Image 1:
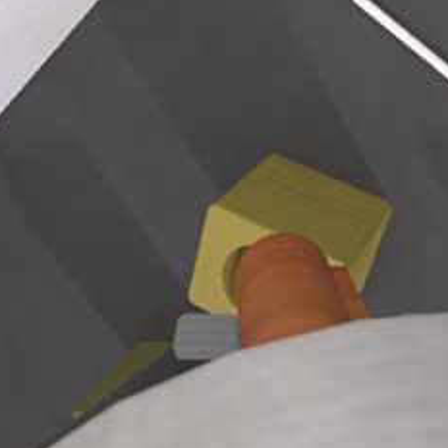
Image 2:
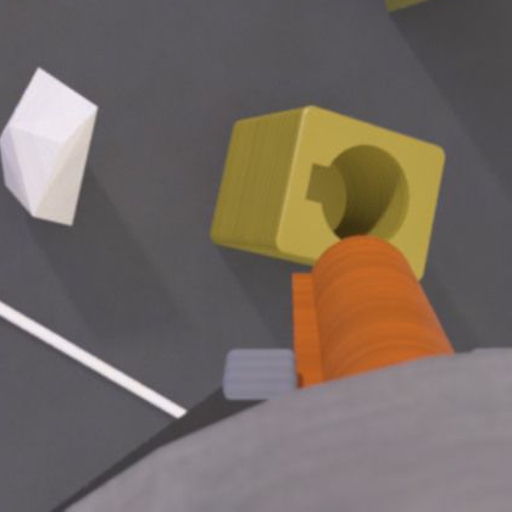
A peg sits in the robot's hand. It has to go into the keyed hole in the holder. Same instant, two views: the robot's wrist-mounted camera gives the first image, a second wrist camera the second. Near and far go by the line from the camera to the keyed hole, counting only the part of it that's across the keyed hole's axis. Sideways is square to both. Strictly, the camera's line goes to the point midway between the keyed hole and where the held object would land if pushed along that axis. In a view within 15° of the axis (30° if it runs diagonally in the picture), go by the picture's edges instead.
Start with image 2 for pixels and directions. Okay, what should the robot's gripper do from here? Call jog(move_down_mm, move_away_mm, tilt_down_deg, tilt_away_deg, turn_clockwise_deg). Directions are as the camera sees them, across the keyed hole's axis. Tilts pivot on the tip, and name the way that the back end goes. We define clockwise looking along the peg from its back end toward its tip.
jog(-15.2, 9.9, -15, 26, 16)

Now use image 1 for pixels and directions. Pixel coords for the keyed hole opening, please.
[262, 286]

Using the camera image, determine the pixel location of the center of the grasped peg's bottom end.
[283, 277]

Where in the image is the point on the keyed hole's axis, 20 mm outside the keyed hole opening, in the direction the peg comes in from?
[218, 338]

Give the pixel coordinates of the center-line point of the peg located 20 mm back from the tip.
[293, 322]

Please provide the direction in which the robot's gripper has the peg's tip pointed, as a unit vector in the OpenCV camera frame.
[0.00, -0.20, 0.98]

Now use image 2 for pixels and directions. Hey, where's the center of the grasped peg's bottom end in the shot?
[361, 286]

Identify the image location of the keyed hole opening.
[366, 196]

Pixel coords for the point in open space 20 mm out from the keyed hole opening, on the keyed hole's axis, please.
[432, 196]

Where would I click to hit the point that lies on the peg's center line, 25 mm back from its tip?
[379, 347]

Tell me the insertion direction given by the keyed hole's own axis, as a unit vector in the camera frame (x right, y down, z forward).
[-0.45, 0.02, 0.89]

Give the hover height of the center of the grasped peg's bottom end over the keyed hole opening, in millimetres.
16 mm

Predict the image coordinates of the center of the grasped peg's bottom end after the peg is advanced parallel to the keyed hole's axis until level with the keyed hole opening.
[312, 277]

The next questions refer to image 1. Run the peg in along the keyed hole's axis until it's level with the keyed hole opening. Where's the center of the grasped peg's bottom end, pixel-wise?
[316, 237]

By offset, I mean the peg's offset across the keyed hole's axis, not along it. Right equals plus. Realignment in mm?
-2 mm

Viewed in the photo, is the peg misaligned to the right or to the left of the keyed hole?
Right

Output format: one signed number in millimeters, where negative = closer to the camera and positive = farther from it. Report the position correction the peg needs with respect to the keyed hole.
18
